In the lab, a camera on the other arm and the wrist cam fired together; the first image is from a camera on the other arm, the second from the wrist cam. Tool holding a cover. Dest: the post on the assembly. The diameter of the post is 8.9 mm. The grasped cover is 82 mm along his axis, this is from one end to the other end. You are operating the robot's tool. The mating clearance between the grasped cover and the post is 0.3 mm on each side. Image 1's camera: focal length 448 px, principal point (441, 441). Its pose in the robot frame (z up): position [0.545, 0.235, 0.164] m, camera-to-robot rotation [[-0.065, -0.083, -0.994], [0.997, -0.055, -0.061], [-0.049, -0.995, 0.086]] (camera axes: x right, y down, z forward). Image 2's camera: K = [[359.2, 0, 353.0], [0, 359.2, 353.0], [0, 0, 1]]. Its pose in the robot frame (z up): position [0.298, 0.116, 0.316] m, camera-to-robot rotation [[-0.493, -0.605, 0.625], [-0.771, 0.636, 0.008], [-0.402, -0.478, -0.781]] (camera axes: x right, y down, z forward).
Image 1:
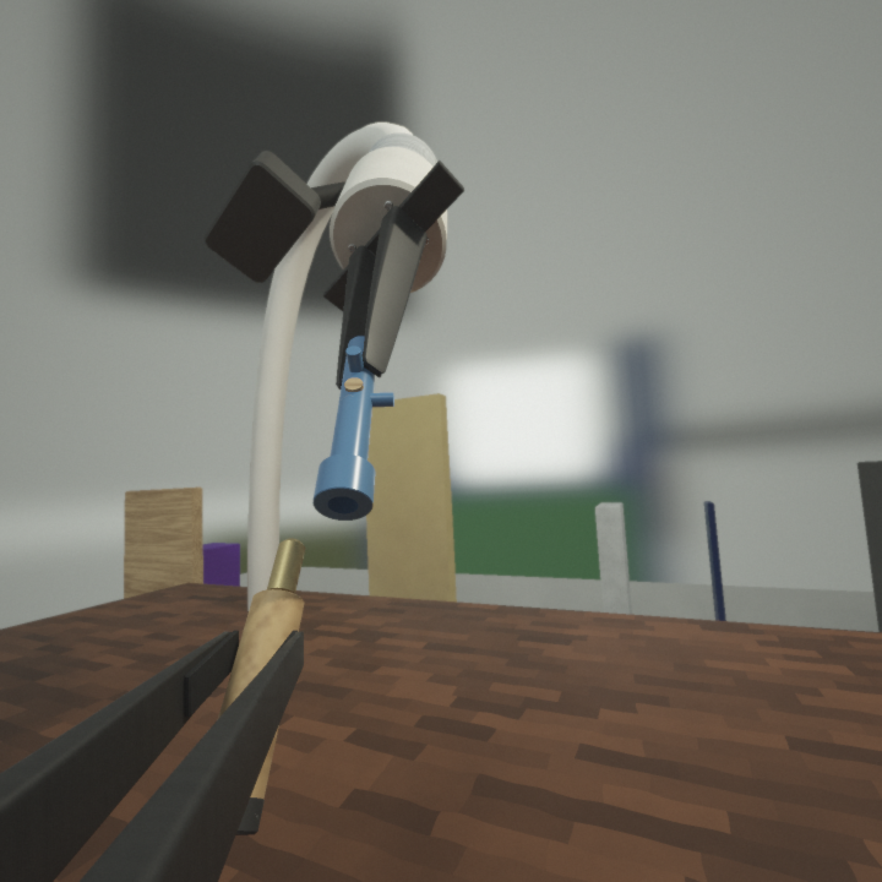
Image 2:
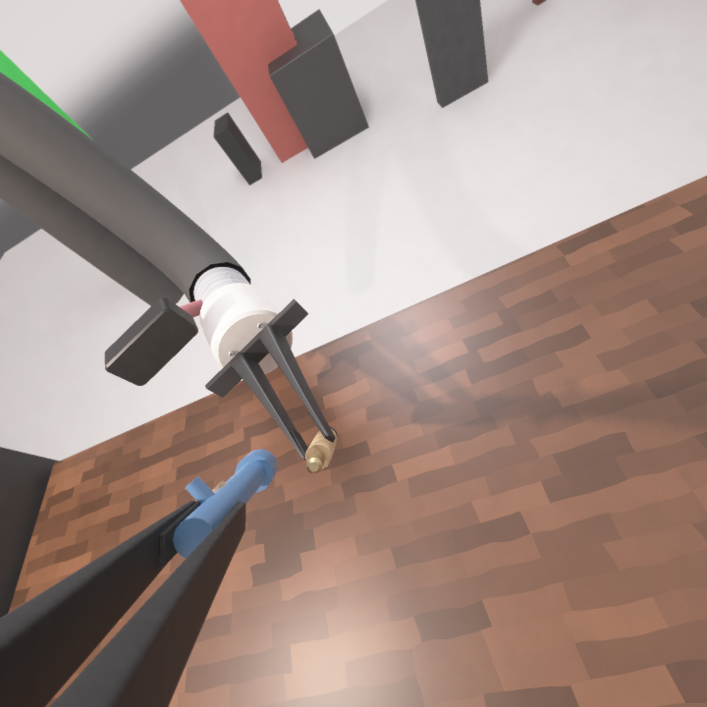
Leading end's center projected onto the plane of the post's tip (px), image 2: (261, 465)
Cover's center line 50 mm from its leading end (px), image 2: (228, 501)
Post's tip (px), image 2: (313, 466)
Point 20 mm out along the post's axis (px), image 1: (305, 494)
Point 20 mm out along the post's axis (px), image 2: (308, 479)
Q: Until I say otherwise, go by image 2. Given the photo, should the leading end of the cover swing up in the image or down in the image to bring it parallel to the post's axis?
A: Up
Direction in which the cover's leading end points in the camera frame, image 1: [0.04, 0.74, -0.67]
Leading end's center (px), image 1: (343, 505)
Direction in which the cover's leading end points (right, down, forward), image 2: [-0.01, 0.04, 1.00]
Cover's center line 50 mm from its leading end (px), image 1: (356, 397)
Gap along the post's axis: 1.6 mm
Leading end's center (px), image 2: (260, 466)
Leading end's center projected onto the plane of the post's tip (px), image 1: (342, 509)
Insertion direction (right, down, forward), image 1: [0.00, 0.74, -0.67]
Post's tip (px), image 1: (293, 542)
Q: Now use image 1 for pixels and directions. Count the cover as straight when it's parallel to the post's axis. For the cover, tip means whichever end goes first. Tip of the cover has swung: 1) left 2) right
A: 2
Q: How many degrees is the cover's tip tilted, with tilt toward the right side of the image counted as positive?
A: 2°
